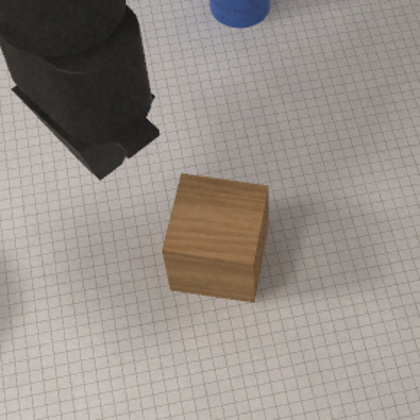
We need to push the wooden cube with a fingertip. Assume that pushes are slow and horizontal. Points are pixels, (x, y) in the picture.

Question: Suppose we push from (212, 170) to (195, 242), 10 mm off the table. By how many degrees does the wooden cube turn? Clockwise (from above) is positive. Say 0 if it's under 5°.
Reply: -46
